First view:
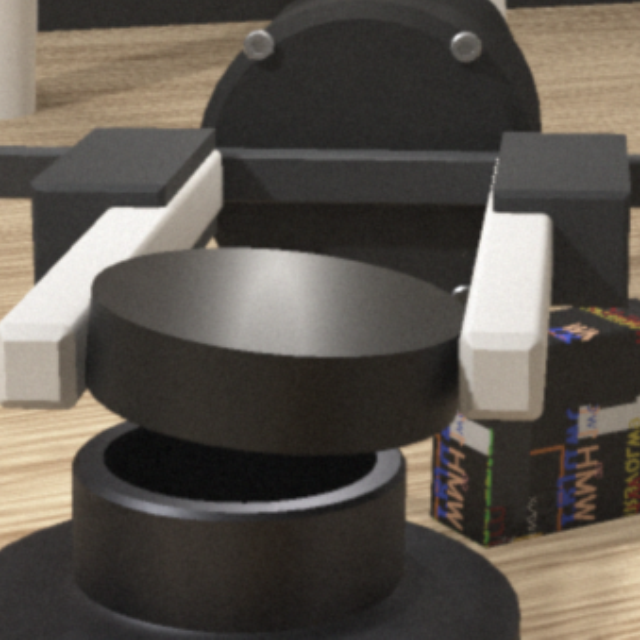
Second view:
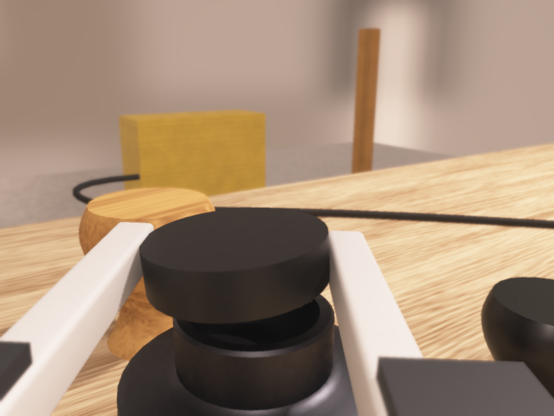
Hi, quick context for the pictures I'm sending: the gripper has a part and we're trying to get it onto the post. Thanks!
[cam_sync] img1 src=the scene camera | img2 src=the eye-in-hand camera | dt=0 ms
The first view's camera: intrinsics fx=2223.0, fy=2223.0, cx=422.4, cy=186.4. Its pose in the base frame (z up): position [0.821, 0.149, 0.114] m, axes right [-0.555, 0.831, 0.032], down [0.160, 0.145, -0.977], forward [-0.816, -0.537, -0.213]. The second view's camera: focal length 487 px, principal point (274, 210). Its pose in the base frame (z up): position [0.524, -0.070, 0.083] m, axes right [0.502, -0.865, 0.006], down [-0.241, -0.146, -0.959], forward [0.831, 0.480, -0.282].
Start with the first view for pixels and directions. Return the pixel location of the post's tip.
(240, 455)
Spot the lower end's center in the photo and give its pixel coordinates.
(272, 391)
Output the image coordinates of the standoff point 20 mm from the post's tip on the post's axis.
(243, 296)
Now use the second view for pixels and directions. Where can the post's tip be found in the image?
(254, 308)
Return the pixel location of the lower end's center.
(239, 278)
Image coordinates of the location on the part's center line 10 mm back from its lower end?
(235, 240)
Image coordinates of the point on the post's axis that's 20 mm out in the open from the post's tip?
(253, 233)
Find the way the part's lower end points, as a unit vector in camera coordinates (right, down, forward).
[0.07, 0.96, 0.28]
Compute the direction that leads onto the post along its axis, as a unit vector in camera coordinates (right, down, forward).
[-0.01, 0.96, 0.28]
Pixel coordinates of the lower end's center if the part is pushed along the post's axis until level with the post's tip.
(239, 308)
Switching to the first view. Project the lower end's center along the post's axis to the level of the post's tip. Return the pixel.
(271, 456)
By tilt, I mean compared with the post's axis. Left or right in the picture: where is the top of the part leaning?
Right
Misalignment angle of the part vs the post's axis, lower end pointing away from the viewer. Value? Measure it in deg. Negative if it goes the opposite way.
1
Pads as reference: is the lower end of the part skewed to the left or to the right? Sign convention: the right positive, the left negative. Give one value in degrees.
-6
